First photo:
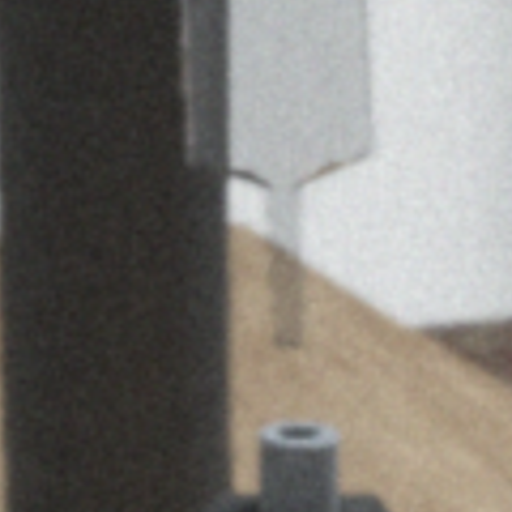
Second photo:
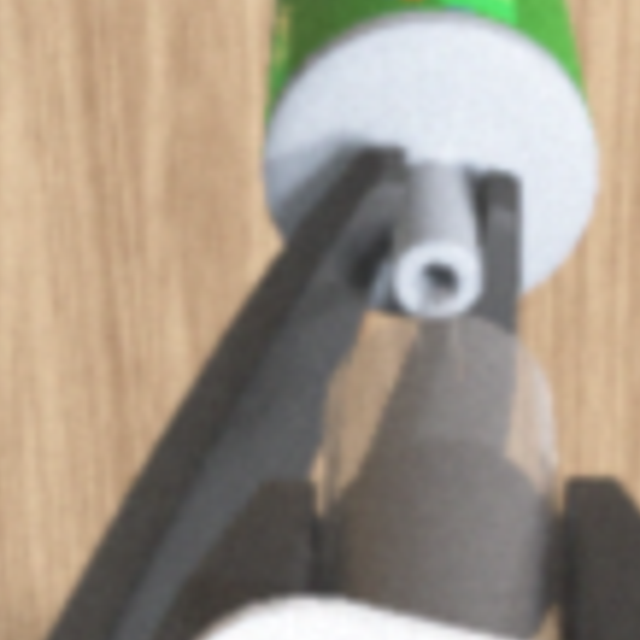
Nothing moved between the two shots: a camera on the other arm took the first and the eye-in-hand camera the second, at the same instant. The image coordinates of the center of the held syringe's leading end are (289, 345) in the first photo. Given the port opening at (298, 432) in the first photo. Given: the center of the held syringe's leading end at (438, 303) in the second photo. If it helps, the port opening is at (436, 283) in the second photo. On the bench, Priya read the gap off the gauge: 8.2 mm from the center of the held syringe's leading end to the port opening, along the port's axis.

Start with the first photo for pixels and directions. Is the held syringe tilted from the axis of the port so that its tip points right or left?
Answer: right
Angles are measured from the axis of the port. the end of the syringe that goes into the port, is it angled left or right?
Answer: right
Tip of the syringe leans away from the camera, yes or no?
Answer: No
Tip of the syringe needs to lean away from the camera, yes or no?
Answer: Yes
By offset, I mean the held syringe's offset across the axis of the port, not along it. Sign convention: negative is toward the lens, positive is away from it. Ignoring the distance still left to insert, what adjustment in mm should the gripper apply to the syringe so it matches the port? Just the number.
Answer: -2.7
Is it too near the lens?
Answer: No
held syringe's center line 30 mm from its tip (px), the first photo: (277, 48)
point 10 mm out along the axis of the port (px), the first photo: (298, 333)
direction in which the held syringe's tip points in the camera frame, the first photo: [0.04, 1.00, 0.02]
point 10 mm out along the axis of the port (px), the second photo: (440, 340)
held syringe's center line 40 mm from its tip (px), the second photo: (440, 559)
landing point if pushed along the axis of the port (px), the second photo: (435, 257)
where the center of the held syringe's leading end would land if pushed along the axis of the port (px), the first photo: (289, 424)
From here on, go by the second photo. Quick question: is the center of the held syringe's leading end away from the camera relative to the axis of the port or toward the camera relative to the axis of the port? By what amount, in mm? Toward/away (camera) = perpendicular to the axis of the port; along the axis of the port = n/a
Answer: toward, 2.8 mm
